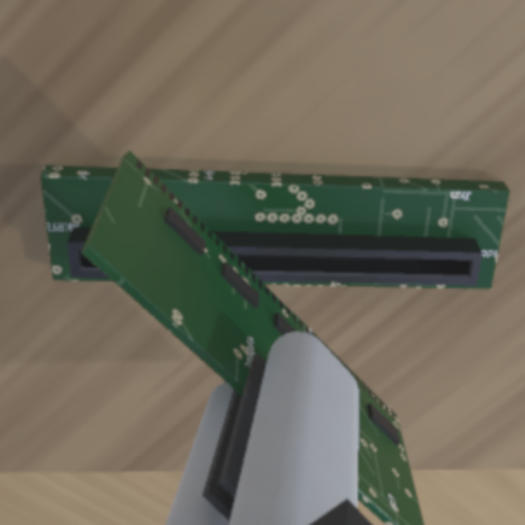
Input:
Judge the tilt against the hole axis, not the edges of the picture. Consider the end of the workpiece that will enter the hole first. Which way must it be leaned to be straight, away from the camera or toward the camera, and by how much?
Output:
Toward the camera, 4°
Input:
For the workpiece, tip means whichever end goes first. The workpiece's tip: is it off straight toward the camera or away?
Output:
Away, by 4°.
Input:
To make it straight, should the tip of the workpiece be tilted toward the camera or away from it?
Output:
The tip should be tilted 4° toward the camera.
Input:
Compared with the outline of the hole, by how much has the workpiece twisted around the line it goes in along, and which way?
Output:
Clockwise, 46°.
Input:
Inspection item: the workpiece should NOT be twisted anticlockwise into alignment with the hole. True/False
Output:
False
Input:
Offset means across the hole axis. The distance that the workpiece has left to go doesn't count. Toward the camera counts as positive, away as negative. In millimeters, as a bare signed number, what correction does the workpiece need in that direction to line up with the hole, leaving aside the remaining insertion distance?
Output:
1.8
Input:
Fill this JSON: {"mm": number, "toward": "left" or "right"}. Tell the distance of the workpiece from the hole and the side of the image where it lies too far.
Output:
{"mm": 1.9, "toward": "left"}
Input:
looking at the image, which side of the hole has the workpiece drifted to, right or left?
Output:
left
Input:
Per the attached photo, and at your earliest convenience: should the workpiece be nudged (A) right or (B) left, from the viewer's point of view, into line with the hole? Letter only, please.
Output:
A
